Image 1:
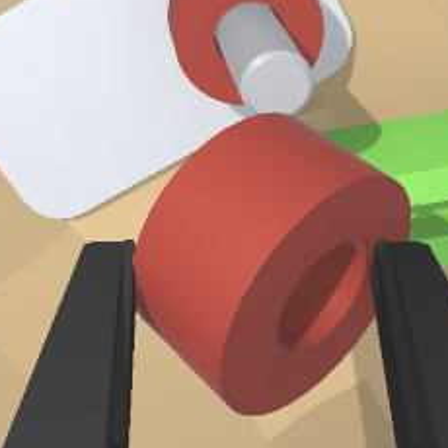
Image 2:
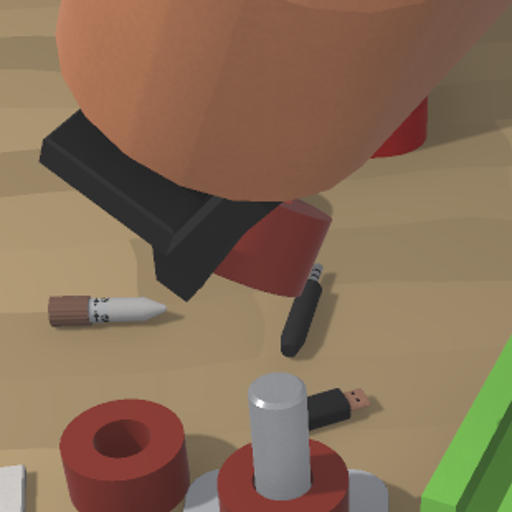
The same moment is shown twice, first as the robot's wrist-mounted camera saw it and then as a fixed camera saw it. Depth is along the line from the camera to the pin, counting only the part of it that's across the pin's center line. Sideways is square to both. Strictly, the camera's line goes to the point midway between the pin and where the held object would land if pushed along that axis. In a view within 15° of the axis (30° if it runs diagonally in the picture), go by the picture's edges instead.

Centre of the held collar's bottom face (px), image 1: (230, 223)
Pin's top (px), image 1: (278, 87)
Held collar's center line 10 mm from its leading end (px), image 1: (280, 263)
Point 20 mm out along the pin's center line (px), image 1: (302, 131)
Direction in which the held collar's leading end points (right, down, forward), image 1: [-0.64, -0.39, 0.66]
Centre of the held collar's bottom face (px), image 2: (226, 264)
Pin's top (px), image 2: (276, 387)
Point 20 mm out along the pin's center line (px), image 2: (272, 322)
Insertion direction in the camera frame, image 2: [0.04, 0.75, 0.66]
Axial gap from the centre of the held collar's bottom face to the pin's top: 46.7 mm
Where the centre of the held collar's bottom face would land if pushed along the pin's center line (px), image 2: (241, 426)
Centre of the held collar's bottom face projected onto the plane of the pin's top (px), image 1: (192, 94)
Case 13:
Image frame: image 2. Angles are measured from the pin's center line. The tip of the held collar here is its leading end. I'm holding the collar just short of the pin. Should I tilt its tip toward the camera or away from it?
Away from the camera.
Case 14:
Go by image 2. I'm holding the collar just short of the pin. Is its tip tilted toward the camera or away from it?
Toward the camera.
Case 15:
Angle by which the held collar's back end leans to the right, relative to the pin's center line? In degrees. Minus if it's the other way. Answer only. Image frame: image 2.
26
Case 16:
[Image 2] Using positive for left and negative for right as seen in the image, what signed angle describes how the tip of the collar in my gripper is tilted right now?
26°
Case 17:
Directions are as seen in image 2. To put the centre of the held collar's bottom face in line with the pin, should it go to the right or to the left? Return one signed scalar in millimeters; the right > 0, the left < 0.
9.6
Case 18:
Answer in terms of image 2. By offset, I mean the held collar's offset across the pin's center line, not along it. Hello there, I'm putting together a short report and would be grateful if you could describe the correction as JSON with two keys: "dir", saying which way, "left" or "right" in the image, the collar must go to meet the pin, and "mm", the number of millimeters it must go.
{"dir": "right", "mm": 9.6}
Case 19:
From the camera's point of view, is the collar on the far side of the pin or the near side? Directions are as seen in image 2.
The near side
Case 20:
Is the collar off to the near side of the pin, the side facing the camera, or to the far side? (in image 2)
near
